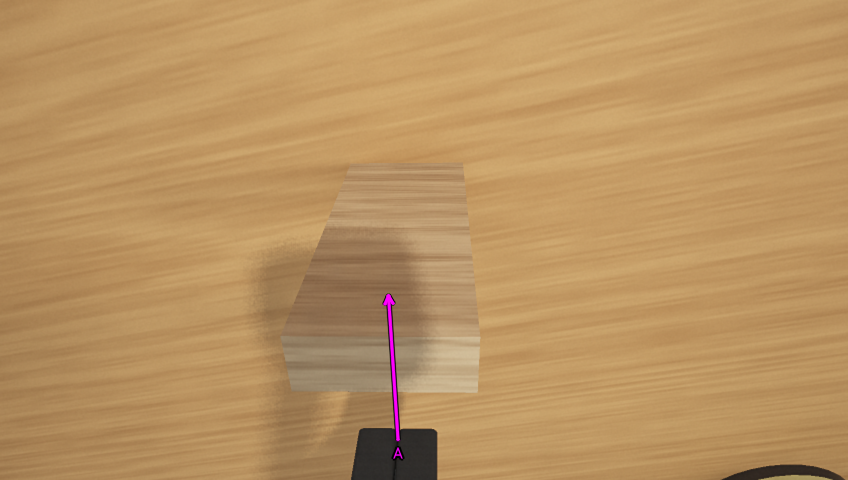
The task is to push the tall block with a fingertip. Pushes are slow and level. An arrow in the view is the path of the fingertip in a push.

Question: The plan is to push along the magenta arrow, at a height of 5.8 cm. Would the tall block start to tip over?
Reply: Yes
